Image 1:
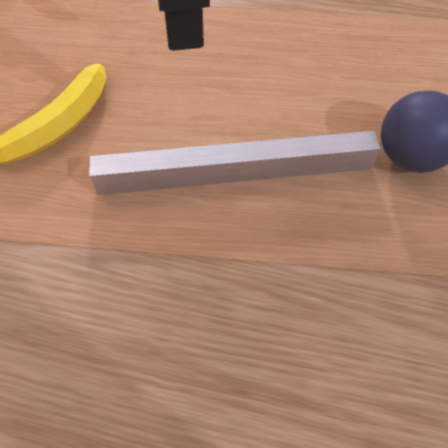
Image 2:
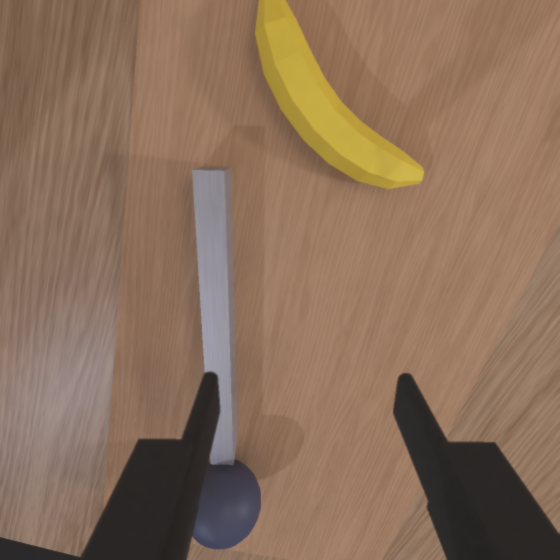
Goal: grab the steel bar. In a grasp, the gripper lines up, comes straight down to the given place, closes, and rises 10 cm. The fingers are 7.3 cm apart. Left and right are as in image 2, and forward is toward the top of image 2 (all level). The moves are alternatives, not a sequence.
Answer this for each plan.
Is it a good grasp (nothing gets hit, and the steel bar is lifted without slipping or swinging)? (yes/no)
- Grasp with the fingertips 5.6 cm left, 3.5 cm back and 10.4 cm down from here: yes
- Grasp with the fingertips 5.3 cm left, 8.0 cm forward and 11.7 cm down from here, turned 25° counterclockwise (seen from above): no
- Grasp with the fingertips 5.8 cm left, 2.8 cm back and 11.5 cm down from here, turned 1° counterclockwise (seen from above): yes
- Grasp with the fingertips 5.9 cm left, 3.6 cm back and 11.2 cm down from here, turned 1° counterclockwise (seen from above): yes
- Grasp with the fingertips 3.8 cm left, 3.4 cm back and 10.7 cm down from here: yes
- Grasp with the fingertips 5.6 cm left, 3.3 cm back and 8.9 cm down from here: no
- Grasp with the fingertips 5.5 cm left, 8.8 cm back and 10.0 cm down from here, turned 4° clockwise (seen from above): no
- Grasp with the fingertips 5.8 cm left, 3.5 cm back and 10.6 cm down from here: yes
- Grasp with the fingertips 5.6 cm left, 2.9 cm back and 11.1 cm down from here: yes
